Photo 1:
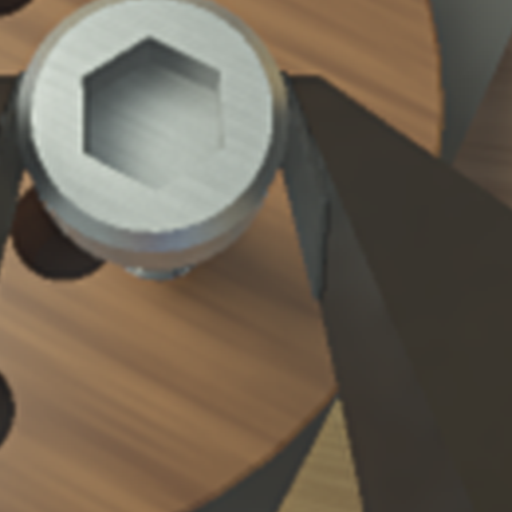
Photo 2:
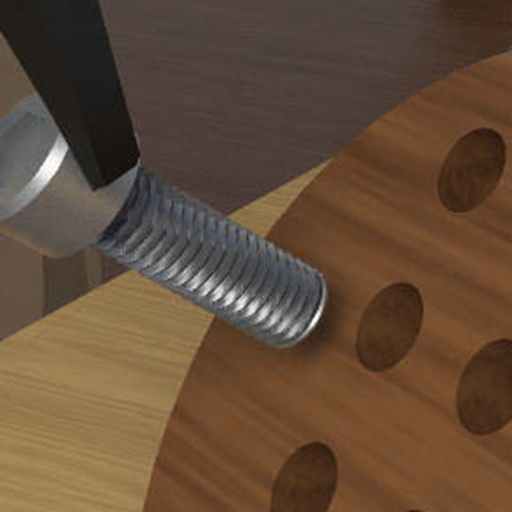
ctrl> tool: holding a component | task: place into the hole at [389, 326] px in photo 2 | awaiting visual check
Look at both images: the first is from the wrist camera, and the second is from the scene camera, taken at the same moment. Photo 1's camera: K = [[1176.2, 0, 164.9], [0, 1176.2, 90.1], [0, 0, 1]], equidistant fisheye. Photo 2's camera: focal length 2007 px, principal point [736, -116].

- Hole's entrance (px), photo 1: [64, 227]
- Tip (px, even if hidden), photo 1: [158, 226]
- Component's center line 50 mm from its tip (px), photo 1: [155, 170]
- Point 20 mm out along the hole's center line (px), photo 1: [55, 201]
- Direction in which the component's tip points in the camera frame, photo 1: [0.00, 0.27, 0.96]
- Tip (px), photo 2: [298, 310]
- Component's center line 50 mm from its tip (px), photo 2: [134, 216]
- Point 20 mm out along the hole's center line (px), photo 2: [326, 297]
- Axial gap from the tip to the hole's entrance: 12.2 mm
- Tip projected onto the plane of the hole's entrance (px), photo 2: [336, 327]
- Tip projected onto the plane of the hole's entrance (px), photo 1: [158, 241]
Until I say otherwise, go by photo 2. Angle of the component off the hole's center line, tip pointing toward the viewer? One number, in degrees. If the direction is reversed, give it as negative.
1
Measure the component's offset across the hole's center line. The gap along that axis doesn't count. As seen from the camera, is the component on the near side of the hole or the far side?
far
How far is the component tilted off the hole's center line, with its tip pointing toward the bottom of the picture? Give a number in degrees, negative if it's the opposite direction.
4
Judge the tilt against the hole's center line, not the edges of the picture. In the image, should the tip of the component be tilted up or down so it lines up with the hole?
up
